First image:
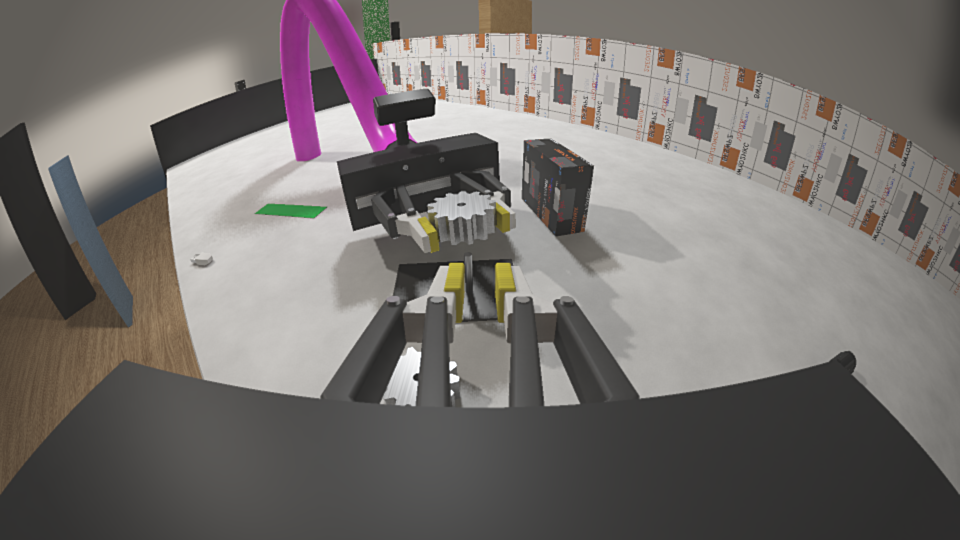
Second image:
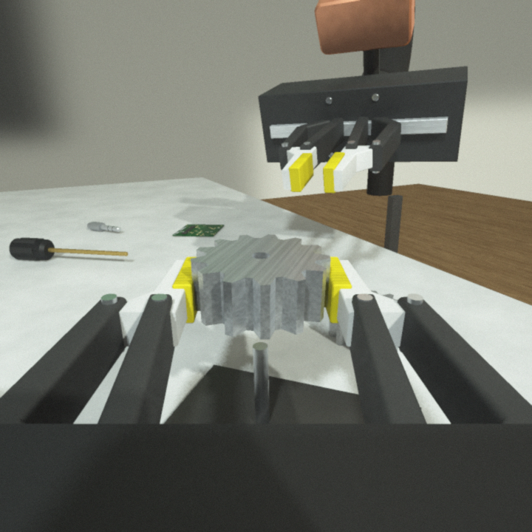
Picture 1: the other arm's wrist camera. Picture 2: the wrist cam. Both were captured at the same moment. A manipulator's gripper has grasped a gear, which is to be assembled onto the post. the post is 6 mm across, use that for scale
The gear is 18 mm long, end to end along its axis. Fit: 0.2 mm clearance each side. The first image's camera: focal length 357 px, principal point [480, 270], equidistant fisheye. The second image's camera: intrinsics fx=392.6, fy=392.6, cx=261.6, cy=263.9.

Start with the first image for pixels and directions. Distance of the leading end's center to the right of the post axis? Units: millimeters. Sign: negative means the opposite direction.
-2.2
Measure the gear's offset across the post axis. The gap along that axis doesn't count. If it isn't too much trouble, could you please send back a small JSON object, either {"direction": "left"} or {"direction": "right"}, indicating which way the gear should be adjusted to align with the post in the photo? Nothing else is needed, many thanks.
{"direction": "right"}
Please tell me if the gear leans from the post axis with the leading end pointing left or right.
right
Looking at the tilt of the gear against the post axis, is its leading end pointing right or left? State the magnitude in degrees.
right, 2.4°
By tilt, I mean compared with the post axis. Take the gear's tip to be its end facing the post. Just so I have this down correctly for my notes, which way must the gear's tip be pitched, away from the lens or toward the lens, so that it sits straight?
Away
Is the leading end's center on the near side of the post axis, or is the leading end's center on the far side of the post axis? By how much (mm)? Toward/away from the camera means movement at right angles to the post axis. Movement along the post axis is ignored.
far side, 3.7 mm
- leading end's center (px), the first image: [463, 228]
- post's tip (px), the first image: [467, 254]
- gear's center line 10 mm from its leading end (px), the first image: [462, 215]
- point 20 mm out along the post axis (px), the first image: [466, 231]
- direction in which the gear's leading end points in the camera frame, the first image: [0.06, 0.82, 0.57]
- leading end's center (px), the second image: [260, 303]
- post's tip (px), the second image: [260, 346]
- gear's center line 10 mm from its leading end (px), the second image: [260, 277]
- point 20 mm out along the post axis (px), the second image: [258, 299]
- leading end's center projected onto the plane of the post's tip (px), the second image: [262, 351]
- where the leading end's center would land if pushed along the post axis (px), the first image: [464, 251]
